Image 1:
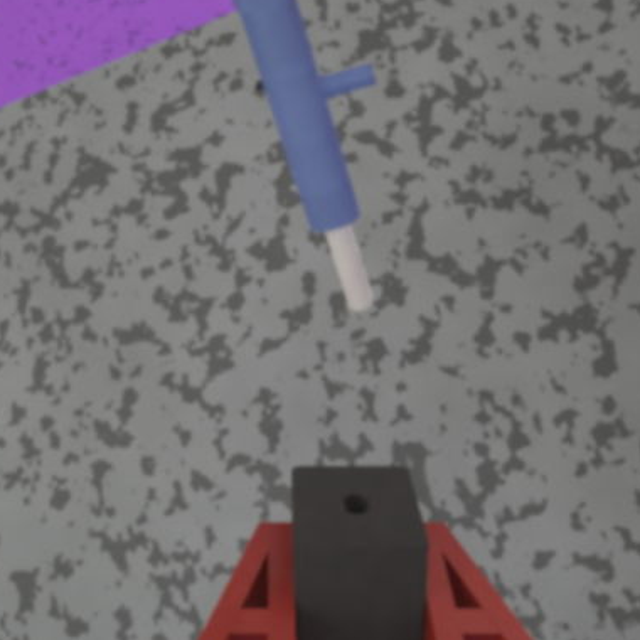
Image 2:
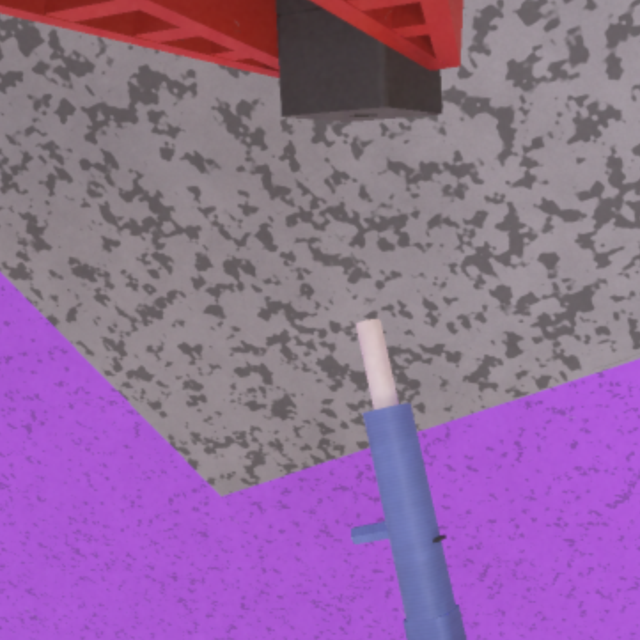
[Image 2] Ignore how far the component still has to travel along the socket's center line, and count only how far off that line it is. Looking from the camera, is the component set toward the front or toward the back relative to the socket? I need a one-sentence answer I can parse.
It is set toward the front.
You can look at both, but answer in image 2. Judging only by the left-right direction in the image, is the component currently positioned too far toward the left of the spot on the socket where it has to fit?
Yes
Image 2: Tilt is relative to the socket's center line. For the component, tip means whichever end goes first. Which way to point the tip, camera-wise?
Toward the camera.
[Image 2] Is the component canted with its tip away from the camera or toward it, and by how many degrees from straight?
Tip away from the camera, 18°
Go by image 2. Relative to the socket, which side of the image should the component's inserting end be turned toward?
Right
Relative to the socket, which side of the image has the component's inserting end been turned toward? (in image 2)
Left
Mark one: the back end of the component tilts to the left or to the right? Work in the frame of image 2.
right
